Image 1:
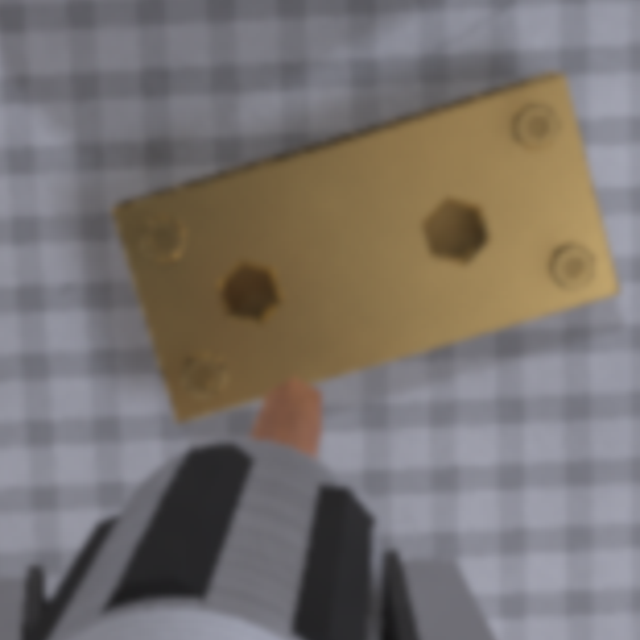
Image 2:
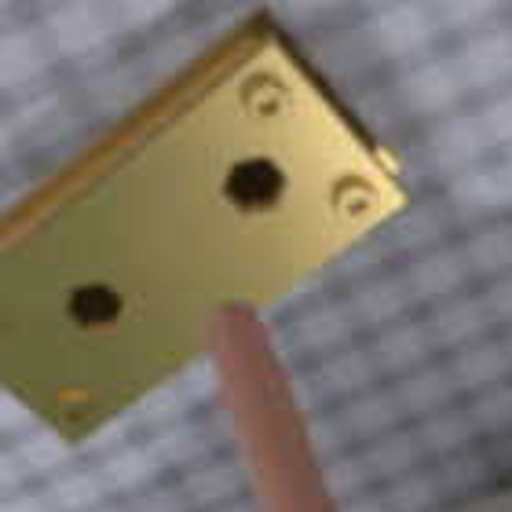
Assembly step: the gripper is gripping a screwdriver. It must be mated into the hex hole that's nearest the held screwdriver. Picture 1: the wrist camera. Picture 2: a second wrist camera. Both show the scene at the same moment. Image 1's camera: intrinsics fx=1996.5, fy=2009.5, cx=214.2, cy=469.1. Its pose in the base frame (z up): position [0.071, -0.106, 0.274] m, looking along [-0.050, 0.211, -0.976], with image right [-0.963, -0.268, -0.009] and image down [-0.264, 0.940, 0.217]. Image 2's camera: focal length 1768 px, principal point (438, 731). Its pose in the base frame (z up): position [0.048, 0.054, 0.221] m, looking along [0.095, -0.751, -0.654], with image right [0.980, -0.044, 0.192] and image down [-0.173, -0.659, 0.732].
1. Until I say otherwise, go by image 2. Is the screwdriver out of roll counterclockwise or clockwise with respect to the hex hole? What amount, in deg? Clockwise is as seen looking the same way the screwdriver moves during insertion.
clockwise, 14°
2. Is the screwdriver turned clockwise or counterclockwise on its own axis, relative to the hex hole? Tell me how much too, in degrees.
clockwise, 14°
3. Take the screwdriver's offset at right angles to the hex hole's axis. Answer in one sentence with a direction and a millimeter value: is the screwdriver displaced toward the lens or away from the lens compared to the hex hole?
It is displaced 7 mm toward the lens.
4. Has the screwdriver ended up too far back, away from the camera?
No
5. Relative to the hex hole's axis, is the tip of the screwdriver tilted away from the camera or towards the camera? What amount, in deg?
away, 1°
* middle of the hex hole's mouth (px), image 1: (249, 293)
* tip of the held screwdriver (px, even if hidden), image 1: (294, 407)
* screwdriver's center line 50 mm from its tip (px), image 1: (263, 513)
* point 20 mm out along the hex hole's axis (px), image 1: (251, 315)
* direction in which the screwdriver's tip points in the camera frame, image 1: [0.10, -0.22, 0.97]
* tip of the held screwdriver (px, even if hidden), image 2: (232, 324)
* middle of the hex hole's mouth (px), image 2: (255, 186)
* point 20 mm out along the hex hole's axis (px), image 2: (275, 271)
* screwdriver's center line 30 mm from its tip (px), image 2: (288, 481)
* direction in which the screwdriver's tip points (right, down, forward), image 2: [-0.27, -0.70, 0.66]
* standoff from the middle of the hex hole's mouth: 39 mm
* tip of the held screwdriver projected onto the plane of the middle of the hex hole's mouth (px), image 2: (197, 150)
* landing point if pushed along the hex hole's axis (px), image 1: (285, 352)
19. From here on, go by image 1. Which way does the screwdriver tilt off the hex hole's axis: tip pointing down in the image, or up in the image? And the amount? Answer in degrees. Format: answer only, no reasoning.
0°
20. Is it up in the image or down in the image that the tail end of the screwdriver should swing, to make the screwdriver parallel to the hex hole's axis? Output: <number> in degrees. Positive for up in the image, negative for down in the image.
0
